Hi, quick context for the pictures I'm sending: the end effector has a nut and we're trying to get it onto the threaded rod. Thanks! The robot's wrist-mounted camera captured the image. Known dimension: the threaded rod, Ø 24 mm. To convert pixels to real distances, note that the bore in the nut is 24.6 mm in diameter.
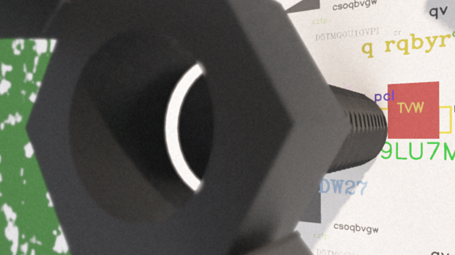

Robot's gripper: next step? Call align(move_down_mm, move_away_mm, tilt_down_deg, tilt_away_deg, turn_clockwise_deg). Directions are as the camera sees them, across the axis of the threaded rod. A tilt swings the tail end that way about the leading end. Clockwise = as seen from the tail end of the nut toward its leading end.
align(0.0, 0.0, 0, 0, 0)

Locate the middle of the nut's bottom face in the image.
(222, 127)

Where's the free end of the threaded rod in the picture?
(227, 127)

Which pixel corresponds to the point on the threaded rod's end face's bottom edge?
(226, 191)

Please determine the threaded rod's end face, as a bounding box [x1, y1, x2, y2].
[177, 64, 284, 191]

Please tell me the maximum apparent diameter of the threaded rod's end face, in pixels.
127 px

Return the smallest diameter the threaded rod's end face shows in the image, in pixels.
107 px

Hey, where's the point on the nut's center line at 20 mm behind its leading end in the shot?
(135, 126)

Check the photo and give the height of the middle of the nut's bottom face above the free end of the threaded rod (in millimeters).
2 mm

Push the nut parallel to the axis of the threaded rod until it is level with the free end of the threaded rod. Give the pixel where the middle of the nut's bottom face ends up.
(227, 127)

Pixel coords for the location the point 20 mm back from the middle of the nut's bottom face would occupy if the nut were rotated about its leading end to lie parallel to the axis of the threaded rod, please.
(135, 126)
